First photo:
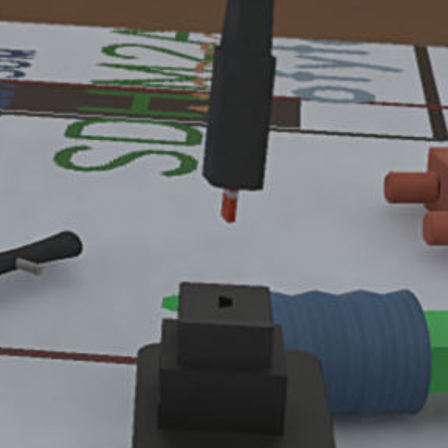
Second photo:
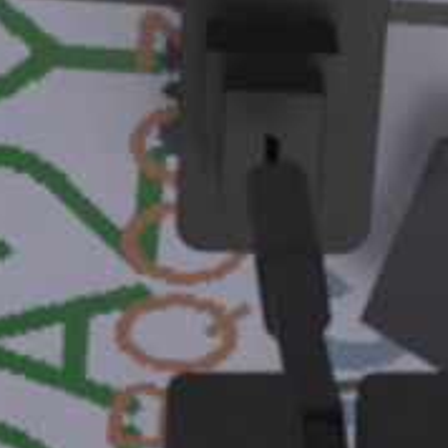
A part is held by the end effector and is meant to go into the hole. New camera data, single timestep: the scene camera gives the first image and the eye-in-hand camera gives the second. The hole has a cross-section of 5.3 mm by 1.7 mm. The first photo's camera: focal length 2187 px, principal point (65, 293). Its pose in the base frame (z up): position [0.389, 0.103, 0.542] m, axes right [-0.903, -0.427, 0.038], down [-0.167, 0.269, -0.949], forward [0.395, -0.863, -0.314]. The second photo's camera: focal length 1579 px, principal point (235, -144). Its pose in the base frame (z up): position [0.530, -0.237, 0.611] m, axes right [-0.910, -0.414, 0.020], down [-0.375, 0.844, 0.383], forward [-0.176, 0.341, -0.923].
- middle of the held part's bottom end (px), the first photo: (228, 219)
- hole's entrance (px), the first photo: (225, 301)
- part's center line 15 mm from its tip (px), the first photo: (240, 103)
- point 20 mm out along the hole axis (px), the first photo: (235, 149)
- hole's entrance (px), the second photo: (272, 152)
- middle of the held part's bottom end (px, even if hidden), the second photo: (275, 180)
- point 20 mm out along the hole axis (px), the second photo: (279, 258)
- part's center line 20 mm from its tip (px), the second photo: (292, 285)
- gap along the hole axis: 10.0 mm
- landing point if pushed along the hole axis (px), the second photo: (271, 131)
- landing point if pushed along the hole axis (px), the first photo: (223, 294)
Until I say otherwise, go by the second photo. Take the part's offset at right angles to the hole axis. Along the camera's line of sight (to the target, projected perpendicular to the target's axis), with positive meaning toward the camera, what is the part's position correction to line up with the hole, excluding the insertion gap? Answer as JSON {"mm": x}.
{"mm": -2.9}
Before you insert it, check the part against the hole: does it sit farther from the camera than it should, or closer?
Closer
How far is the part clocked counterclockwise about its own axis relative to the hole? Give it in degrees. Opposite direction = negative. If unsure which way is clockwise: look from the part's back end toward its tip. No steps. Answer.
+10
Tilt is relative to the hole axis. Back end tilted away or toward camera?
toward
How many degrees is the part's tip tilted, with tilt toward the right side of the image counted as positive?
-3°
